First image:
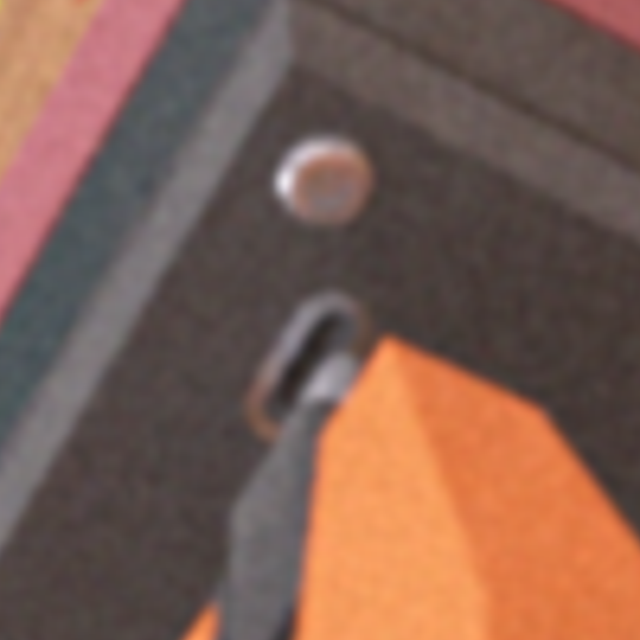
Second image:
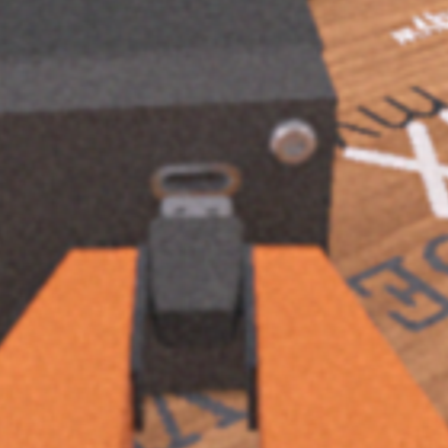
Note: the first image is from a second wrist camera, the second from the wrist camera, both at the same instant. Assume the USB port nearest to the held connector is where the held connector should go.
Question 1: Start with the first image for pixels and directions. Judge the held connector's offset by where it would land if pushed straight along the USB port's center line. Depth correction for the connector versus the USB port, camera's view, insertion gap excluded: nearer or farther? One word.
nearer
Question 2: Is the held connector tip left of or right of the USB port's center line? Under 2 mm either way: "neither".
neither
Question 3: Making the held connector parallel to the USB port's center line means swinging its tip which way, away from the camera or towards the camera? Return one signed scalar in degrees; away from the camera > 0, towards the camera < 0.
+5
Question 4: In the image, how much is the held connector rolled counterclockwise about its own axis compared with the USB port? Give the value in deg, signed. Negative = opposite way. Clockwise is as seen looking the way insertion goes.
+1
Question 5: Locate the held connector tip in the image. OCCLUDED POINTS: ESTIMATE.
(320, 406)
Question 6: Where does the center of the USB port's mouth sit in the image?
(309, 369)
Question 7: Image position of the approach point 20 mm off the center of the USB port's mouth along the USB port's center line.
(323, 536)
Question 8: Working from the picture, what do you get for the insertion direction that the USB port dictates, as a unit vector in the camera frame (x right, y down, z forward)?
[-0.07, -0.47, 0.88]
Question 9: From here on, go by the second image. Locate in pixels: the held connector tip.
(196, 204)
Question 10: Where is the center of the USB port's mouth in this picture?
(195, 182)
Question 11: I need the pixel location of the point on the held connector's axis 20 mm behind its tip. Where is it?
(195, 304)
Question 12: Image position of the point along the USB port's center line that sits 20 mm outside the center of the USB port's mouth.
(213, 278)
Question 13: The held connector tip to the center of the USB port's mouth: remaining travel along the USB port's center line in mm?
3.8 mm
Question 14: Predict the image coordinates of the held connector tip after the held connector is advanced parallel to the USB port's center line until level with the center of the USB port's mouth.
(193, 187)
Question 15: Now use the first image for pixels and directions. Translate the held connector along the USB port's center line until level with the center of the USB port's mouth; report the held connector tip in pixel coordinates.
(317, 377)
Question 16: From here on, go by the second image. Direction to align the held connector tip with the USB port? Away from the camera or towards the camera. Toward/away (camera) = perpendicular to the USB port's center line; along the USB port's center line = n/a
Towards
